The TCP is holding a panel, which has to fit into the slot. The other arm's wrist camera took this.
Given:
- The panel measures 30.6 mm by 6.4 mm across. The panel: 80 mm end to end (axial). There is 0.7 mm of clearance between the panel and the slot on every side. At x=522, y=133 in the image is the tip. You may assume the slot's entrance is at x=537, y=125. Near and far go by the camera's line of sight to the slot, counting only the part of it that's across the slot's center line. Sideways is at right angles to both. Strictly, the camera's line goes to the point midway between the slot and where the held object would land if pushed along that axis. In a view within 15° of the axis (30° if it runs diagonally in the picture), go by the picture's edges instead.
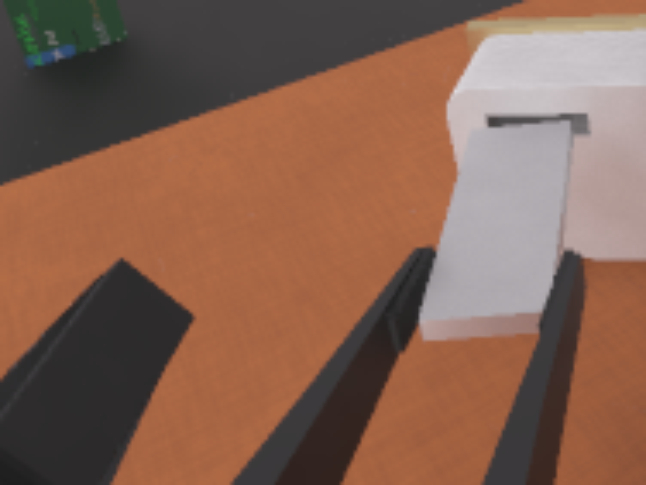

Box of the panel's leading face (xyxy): [470, 119, 574, 146]
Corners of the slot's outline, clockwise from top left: x=485, y=115, x=587, y=113, x=590, y=136, x=489, y=137
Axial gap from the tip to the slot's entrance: 3.5 mm
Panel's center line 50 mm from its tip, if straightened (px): x=477, y=240
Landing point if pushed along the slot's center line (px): x=525, y=127
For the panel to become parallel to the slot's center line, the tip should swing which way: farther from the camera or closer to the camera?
Closer
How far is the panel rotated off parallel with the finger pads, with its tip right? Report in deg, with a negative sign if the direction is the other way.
-9
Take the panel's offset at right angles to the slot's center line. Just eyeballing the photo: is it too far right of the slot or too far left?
It's too far left.
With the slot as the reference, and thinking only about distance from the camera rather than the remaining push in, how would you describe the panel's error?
Further from the camera than the target
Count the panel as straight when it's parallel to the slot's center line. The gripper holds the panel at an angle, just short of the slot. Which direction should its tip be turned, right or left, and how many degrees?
Right, 7 degrees
